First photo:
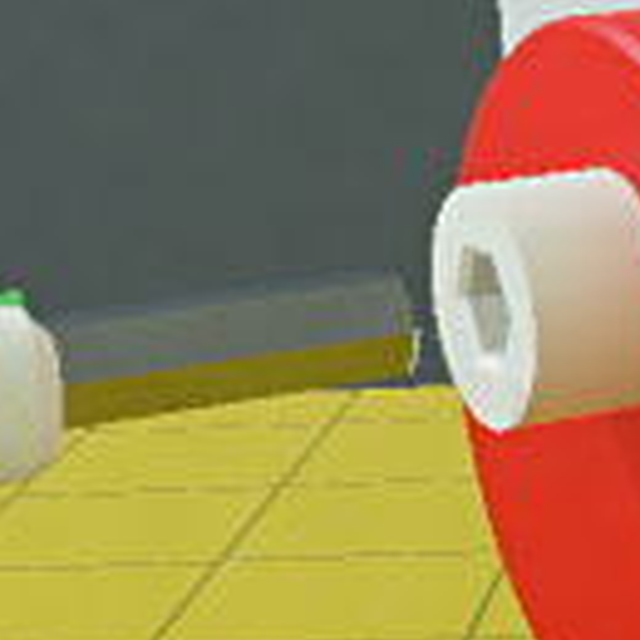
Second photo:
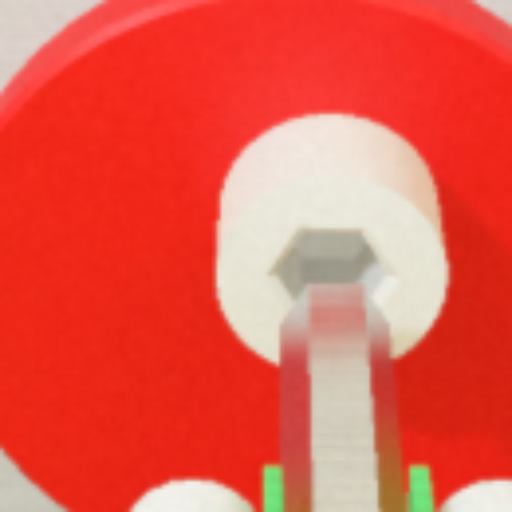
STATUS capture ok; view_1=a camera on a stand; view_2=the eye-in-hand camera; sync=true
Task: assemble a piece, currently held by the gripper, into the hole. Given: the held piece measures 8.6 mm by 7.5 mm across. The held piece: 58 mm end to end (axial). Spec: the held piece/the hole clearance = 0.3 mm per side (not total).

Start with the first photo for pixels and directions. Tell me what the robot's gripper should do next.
It's lined up and straight, so push it straight in.
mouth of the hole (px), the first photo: (482, 309)
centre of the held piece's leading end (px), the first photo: (401, 321)
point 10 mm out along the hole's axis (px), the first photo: (359, 327)
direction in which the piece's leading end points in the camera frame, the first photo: [0.85, -0.17, 0.50]
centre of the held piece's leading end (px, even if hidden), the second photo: (334, 321)
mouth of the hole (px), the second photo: (331, 278)
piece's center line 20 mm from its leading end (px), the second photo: (341, 468)
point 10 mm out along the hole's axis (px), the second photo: (334, 344)
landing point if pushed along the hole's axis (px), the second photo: (333, 278)
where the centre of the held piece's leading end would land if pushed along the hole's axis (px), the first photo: (482, 308)
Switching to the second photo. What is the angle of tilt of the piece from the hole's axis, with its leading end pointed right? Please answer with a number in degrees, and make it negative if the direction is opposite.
0
